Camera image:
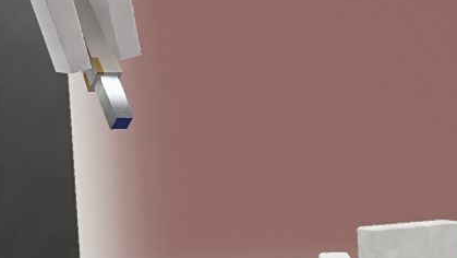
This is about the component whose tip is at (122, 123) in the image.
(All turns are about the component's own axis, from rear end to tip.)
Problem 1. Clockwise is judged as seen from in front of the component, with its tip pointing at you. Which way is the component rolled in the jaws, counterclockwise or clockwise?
clockwise
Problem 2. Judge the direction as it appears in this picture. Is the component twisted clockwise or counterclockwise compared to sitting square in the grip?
clockwise
